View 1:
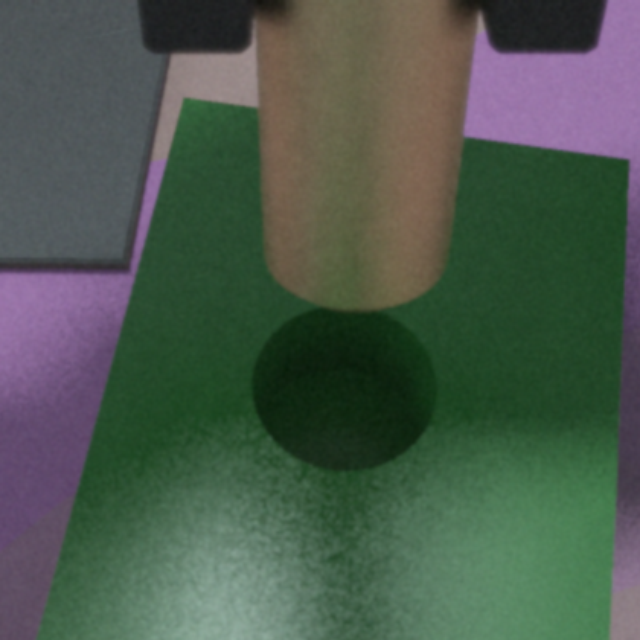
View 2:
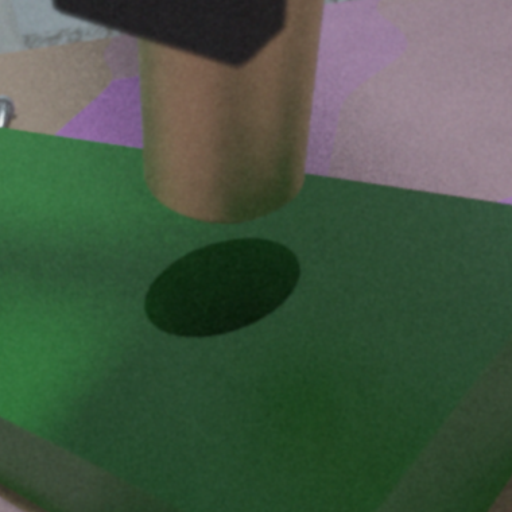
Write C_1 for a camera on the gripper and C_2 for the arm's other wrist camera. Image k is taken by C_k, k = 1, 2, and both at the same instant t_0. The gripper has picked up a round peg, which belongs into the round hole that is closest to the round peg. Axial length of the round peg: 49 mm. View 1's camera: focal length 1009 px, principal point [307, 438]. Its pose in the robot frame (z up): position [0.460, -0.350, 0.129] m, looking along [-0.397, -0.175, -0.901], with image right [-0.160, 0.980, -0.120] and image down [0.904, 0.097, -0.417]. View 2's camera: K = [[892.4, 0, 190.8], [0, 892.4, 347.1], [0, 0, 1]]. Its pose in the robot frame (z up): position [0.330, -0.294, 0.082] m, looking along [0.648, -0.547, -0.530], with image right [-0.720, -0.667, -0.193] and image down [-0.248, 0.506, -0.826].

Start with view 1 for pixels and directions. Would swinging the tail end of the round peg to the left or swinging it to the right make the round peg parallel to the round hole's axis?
right
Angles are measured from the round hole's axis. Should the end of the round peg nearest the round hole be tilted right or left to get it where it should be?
left
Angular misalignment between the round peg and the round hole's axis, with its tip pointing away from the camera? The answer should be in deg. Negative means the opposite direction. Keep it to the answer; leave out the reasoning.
-18.4
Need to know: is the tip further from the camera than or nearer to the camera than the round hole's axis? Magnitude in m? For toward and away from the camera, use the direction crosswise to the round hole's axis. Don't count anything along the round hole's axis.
further, 0.0058 m
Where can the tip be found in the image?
[355, 265]
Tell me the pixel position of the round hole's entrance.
[344, 384]
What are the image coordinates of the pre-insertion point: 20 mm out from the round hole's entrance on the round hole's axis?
[354, 294]
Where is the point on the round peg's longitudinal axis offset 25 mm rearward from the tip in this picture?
[365, 33]
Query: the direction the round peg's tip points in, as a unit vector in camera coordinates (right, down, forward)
[0.00, 0.67, 0.74]
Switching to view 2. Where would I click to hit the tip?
[223, 183]
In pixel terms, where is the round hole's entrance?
[220, 284]
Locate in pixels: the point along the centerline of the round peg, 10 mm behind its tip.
[225, 111]
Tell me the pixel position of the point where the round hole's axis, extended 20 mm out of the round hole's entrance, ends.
[177, 154]
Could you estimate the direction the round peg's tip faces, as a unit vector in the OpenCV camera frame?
[0.00, 0.67, 0.74]
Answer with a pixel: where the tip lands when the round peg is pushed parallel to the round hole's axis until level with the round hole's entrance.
[256, 291]
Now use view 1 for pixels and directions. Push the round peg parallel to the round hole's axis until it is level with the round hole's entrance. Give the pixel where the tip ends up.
[347, 341]
